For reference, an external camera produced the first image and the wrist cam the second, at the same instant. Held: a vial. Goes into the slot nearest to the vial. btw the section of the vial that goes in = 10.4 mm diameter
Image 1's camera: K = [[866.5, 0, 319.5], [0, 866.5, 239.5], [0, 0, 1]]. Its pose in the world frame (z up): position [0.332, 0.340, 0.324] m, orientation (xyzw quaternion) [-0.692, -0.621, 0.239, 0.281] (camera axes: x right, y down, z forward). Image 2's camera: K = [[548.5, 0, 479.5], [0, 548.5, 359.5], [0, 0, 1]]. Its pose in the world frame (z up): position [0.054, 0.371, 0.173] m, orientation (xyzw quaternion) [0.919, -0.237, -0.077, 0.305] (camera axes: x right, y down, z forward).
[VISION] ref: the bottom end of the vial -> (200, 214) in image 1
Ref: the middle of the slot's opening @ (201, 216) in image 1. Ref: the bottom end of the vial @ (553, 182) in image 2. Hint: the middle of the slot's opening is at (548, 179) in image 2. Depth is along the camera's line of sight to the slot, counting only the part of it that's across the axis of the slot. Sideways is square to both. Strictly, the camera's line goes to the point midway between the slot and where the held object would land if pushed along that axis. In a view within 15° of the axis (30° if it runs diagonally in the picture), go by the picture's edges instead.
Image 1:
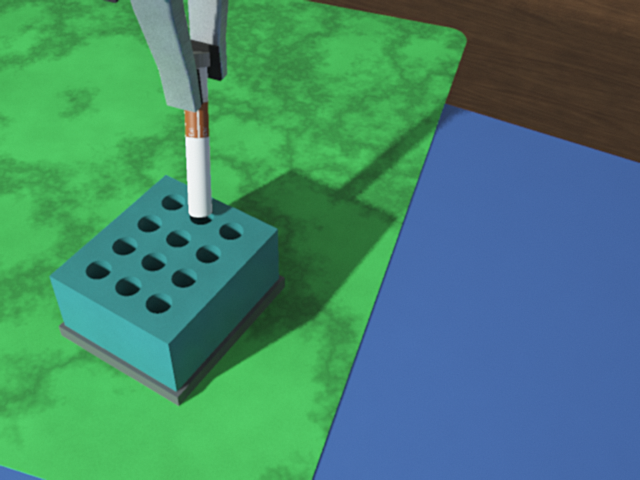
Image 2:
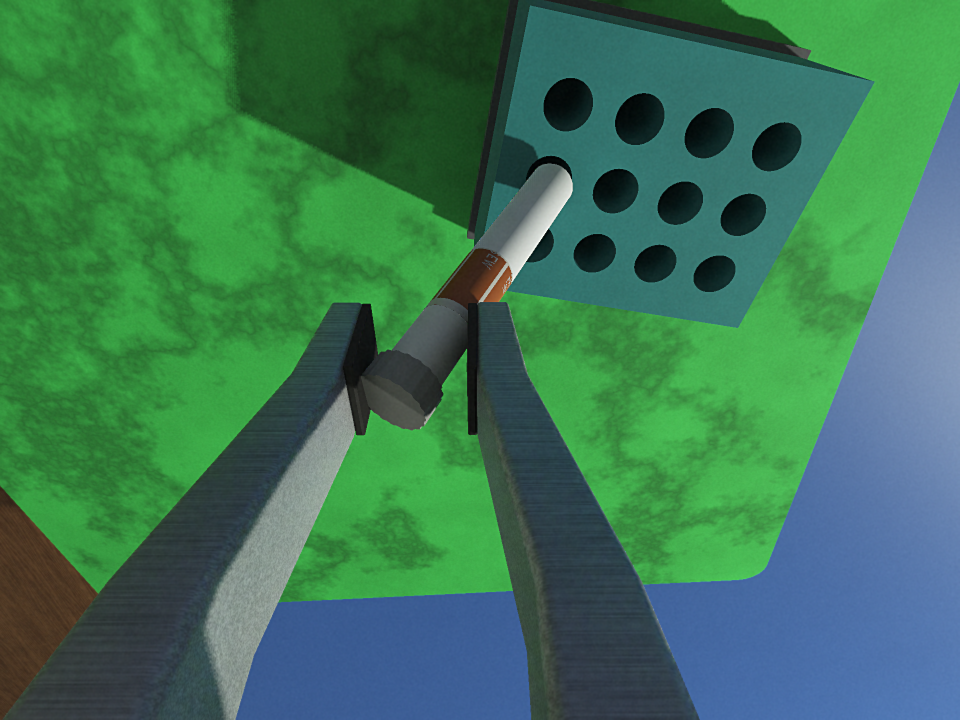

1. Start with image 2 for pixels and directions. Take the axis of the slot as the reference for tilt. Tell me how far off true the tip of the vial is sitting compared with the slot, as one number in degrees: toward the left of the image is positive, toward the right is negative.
-28.9°

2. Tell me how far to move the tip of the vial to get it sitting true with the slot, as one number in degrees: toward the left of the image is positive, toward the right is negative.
28.9°

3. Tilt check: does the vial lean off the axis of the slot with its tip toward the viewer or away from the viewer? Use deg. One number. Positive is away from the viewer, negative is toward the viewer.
-1.1

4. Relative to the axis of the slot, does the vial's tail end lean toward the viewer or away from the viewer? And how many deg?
Away, 1.1°

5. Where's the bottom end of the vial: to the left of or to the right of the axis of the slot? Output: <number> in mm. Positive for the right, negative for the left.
0.8

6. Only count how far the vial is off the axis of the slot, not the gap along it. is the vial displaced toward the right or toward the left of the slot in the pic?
toward the right
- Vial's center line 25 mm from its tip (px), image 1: (198, 160)
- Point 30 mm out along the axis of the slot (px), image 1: (196, 167)
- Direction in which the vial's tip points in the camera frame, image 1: [-0.01, 0.95, 0.31]
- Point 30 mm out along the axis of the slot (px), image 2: (564, 229)
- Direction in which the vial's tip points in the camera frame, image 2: [0.44, -0.68, 0.59]
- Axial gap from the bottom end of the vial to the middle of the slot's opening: 2.4 mm
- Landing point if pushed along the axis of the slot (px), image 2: (552, 179)
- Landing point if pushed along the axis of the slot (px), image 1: (201, 217)
